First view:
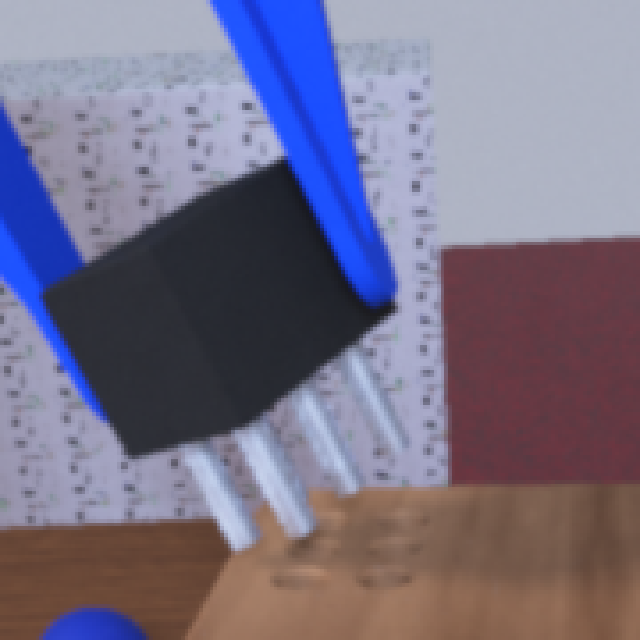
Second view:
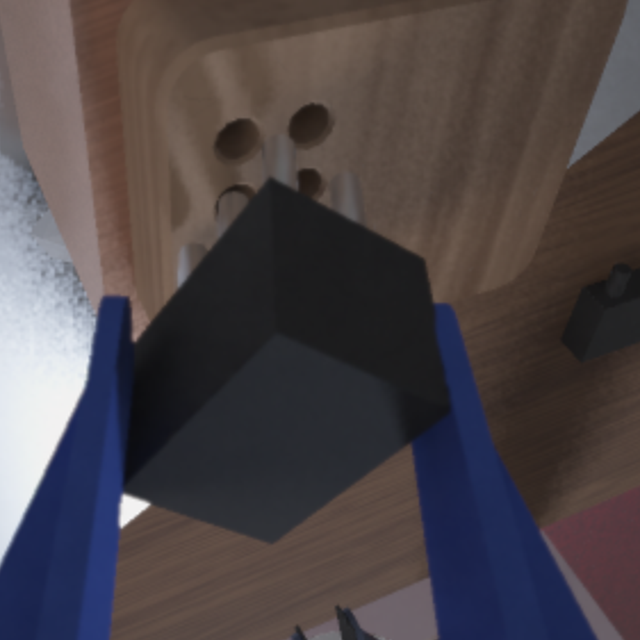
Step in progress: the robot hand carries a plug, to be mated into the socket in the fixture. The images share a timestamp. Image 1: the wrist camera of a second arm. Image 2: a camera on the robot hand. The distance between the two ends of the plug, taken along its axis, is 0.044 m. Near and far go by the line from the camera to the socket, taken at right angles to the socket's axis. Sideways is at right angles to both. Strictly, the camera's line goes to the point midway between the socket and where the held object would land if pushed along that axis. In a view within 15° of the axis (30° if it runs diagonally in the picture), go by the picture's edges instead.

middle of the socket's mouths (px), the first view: [353, 547]
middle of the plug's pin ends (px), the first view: [323, 495]
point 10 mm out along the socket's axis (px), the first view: [349, 482]
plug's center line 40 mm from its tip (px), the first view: [193, 244]
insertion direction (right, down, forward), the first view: [0.06, 0.90, 0.43]
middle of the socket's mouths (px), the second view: [271, 196]
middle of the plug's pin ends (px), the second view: [266, 220]
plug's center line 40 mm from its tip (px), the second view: [273, 427]
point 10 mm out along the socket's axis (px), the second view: [297, 233]
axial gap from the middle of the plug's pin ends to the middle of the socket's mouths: 7.5 mm
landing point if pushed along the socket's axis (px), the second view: [247, 192]
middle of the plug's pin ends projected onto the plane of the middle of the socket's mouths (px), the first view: [327, 543]

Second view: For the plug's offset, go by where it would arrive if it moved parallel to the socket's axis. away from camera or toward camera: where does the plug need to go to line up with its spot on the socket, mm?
away from camera, 3.9 mm

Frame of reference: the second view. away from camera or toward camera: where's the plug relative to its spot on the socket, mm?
toward camera, 3.9 mm

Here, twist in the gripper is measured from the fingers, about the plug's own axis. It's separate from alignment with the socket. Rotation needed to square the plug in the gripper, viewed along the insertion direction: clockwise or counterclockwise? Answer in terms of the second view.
Counterclockwise

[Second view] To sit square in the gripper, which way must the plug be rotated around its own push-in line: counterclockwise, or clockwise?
It must be rotated counterclockwise, by 31 degrees.

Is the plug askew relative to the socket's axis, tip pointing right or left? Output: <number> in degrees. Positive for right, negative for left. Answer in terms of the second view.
+20

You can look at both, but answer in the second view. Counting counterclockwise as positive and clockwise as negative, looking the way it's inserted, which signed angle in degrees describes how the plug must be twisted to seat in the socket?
31°

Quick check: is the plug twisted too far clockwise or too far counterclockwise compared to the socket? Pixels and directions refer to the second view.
clockwise

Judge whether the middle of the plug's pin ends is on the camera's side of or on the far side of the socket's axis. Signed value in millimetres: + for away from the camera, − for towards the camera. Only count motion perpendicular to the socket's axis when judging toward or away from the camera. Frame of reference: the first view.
+2.7

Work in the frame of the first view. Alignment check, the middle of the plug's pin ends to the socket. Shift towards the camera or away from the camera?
towards

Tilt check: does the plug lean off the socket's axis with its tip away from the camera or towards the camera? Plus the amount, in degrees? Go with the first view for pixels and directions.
towards, 3°
